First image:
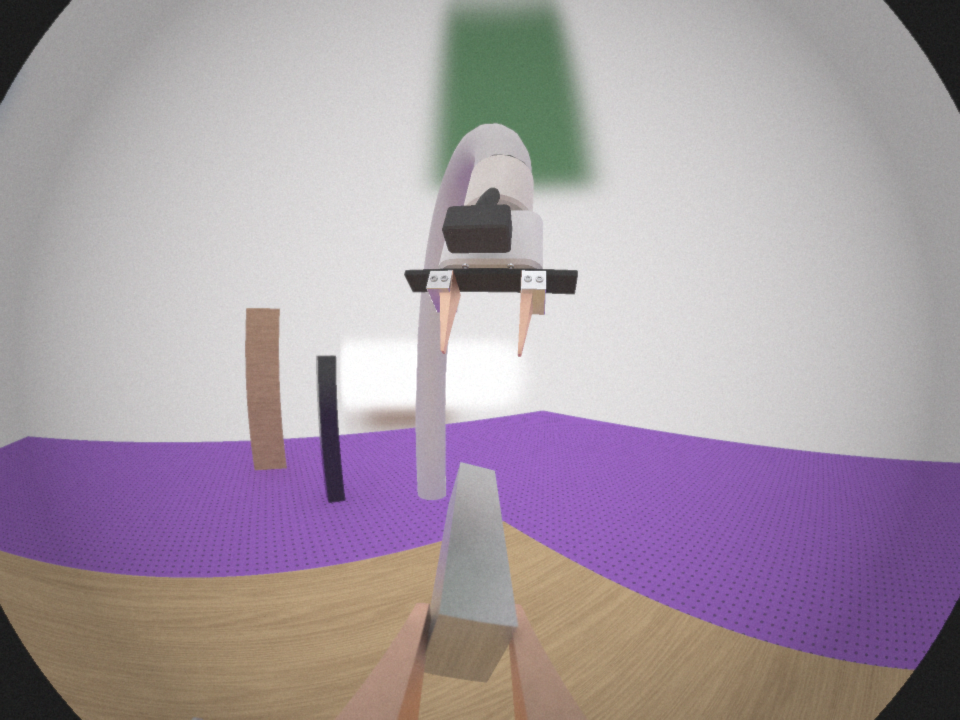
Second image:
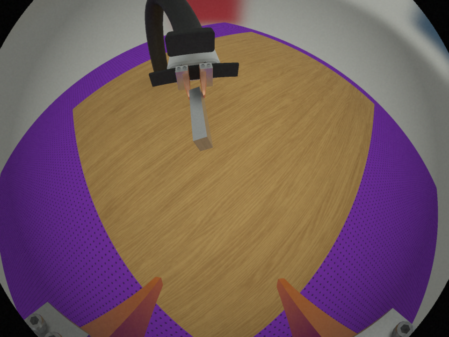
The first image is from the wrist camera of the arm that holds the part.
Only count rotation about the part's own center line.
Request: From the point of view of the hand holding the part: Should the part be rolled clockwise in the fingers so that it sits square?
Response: no

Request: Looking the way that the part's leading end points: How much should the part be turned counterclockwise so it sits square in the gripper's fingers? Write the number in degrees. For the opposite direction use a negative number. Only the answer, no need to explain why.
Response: +15.2

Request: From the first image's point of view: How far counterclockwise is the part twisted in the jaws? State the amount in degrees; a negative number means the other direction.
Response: -15.2

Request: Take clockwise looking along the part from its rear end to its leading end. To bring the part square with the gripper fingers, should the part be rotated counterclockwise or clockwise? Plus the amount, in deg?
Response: 15.2 degrees counterclockwise
